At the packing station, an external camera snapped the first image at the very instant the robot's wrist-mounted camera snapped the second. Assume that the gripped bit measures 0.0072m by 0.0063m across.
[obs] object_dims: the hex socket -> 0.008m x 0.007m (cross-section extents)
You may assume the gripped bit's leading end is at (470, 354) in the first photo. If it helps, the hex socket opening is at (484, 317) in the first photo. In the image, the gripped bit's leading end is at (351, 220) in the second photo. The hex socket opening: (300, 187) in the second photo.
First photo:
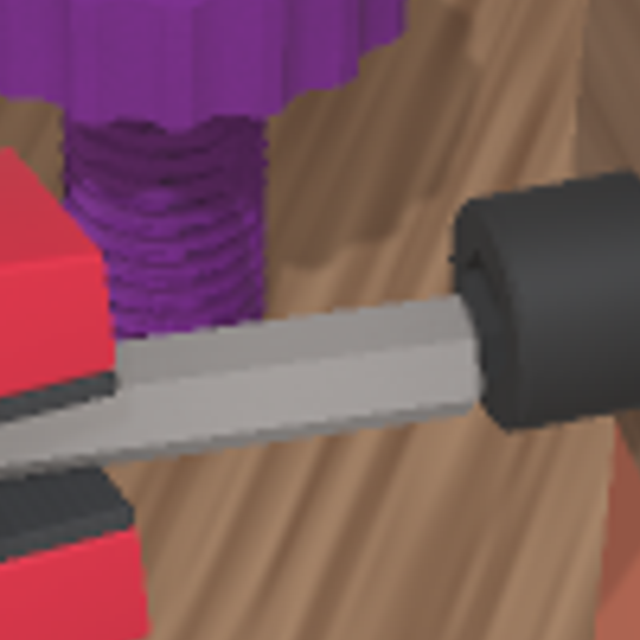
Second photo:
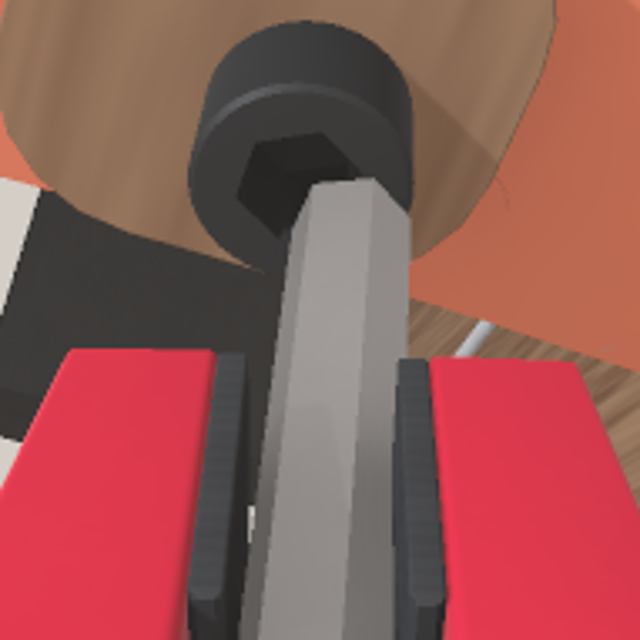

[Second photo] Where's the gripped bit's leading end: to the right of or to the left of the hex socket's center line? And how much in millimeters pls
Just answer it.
right, 3.2 mm

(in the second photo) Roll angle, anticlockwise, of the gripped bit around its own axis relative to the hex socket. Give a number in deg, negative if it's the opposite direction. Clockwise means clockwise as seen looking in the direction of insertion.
-2

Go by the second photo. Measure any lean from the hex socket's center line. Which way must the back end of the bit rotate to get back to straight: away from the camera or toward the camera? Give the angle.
Toward the camera, 4°

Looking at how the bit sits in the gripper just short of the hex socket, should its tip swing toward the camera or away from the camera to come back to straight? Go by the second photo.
Its tip should swing 4° away from the camera.

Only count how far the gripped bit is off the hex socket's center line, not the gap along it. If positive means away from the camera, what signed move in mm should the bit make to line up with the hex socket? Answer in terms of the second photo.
-1.8 mm

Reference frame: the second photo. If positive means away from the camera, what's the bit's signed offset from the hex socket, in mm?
+1.8 mm
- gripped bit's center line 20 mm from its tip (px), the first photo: (129, 401)
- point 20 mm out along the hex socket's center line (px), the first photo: (145, 381)
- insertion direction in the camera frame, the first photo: [0.96, -0.20, 0.18]
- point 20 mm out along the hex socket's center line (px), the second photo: (278, 386)
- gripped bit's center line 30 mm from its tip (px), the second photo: (319, 592)
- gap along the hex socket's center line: 0.4 mm
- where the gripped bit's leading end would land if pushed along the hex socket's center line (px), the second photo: (351, 216)
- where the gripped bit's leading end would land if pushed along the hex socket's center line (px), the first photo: (476, 353)

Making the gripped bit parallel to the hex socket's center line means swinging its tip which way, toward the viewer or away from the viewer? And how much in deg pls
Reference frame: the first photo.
away, 3 degrees

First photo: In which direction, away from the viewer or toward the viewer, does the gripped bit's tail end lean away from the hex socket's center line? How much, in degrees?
away, 3 degrees
